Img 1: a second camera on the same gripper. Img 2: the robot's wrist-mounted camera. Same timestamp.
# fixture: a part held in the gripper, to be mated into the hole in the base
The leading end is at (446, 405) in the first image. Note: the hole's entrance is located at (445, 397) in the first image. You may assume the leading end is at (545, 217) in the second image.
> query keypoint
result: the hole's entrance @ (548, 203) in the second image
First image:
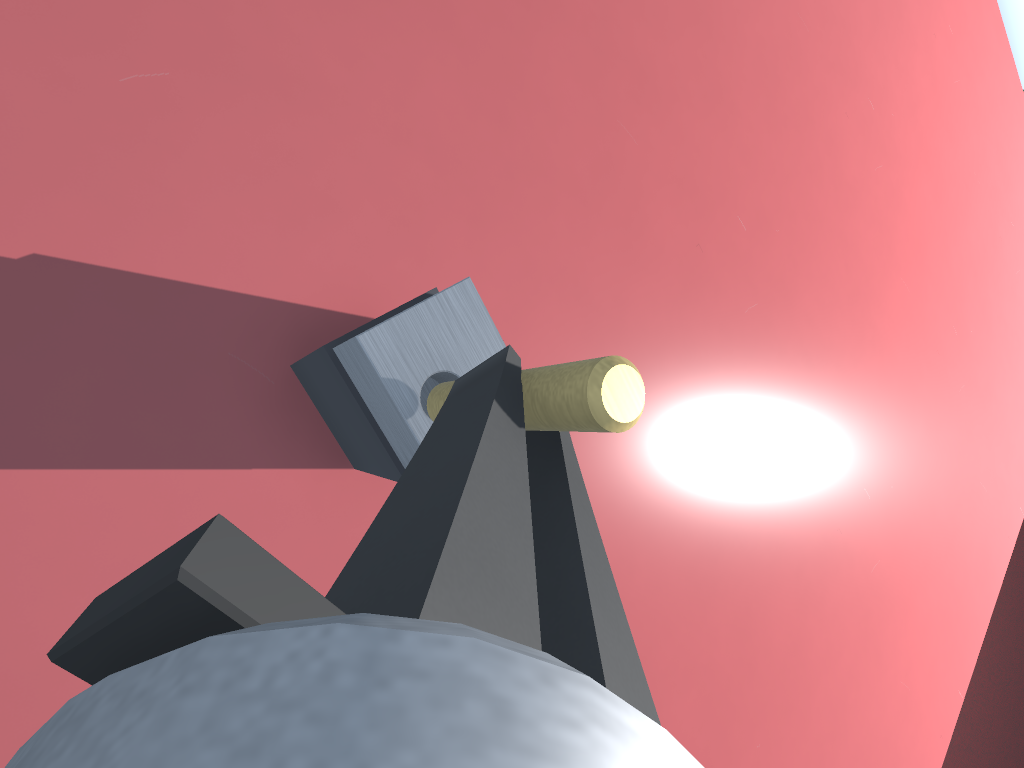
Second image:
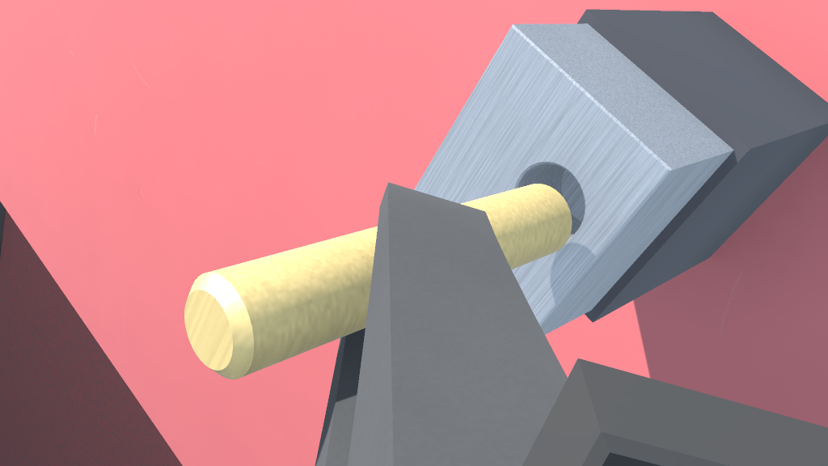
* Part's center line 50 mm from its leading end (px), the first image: (524, 400)
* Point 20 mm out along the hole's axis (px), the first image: (470, 395)
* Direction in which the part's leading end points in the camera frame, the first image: [-0.52, 0.07, 0.85]
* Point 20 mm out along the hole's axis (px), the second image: (496, 219)
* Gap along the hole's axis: 0.007 m
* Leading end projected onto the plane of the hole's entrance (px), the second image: (562, 211)
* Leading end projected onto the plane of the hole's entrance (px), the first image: (437, 405)
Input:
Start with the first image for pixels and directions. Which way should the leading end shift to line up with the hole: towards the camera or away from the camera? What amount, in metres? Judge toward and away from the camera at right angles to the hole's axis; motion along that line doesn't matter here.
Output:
Away, 0.003 m
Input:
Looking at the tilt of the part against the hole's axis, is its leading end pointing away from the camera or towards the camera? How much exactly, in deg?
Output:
0°
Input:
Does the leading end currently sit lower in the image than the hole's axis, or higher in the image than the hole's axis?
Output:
Lower
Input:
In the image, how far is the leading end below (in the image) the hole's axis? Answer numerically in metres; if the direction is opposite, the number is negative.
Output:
0.003
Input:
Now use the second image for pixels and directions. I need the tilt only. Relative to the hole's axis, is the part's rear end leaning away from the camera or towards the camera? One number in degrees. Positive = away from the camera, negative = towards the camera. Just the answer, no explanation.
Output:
0
